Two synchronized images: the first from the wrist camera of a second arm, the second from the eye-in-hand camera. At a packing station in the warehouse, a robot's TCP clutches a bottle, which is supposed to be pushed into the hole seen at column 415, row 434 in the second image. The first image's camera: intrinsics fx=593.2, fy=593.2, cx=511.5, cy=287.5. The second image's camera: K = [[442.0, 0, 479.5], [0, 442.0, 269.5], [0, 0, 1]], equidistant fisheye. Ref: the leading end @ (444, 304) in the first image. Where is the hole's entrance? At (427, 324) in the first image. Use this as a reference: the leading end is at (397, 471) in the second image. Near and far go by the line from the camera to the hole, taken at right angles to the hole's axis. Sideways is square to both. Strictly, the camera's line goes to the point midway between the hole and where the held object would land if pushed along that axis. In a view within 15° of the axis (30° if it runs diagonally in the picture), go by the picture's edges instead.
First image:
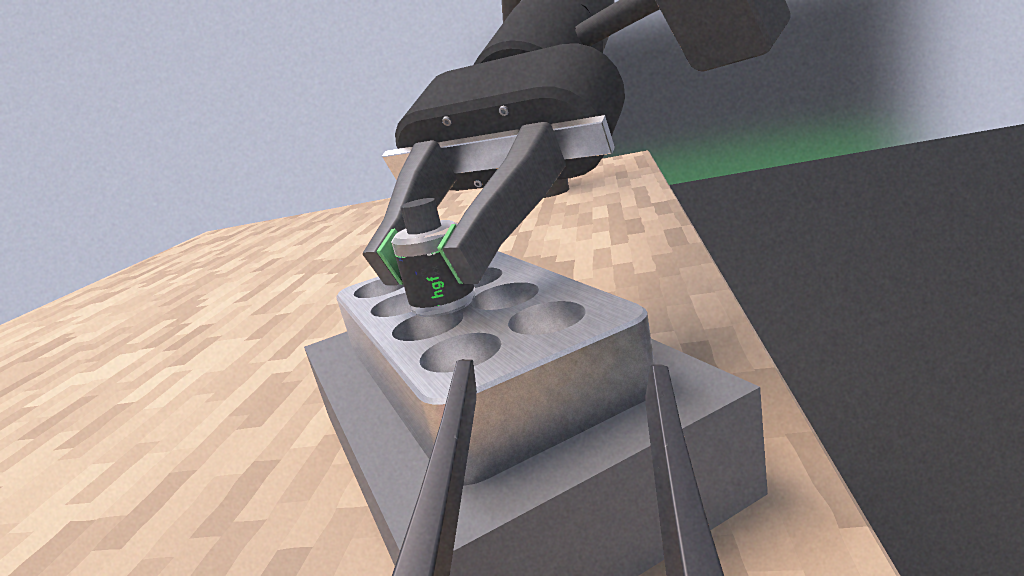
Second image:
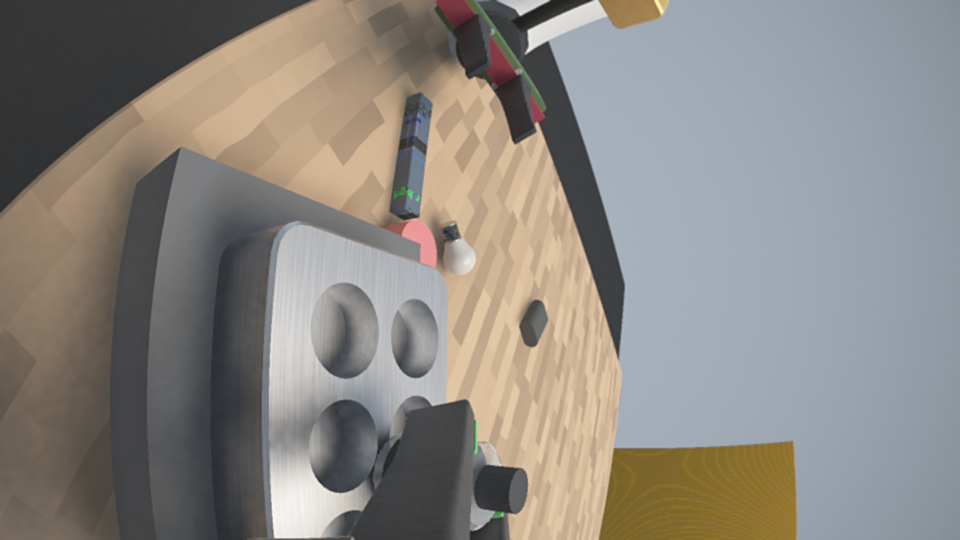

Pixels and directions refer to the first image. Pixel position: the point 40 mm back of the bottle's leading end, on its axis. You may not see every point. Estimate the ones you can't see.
(422, 221)
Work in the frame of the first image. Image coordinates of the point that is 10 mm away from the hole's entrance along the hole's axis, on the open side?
(421, 303)
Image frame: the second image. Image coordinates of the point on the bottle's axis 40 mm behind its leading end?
(494, 488)
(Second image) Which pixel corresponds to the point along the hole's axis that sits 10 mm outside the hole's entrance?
(436, 437)
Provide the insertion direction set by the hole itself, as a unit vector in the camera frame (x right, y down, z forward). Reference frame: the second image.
[-0.88, 0.10, 0.47]
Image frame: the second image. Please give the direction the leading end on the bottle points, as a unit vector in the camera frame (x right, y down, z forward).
[-0.88, 0.10, 0.47]
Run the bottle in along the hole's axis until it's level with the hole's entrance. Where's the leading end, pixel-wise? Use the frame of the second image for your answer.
(394, 471)
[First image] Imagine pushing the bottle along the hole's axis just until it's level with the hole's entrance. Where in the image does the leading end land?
(444, 307)
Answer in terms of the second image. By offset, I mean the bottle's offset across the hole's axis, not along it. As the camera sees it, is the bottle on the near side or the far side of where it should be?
the near side
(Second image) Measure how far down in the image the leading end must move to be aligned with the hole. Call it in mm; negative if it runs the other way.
-15.5
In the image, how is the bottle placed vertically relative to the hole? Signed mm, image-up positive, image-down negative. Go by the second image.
-15.5 mm
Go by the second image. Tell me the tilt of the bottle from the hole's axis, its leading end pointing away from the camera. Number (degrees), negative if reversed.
0
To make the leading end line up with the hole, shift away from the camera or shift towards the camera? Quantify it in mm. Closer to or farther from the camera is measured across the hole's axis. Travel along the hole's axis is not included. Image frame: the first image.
Towards, 15.6 mm
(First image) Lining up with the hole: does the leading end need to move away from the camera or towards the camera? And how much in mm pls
Towards, 15.6 mm
